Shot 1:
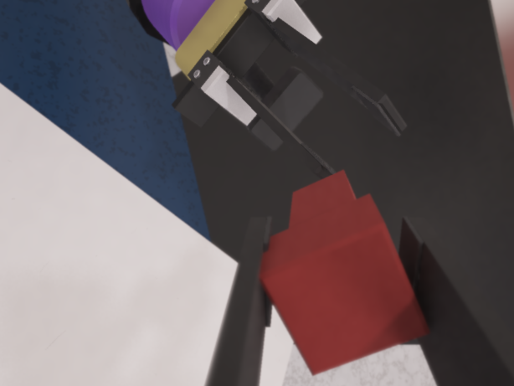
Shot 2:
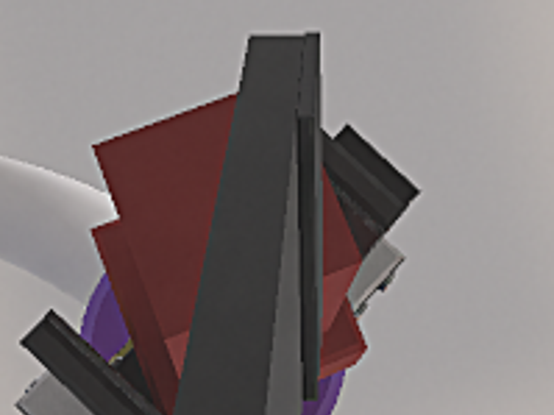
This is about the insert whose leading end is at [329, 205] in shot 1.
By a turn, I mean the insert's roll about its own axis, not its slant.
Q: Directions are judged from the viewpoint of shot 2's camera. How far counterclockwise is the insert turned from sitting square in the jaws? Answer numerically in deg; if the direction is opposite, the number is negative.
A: -25.2

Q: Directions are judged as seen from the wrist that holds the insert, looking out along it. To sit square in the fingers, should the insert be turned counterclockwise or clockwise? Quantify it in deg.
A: Clockwise, 25.2°

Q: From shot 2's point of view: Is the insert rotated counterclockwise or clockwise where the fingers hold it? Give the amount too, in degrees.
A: Clockwise, 25.2°

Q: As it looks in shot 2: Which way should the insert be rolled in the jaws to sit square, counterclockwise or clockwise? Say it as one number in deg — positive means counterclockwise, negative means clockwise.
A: 25.2
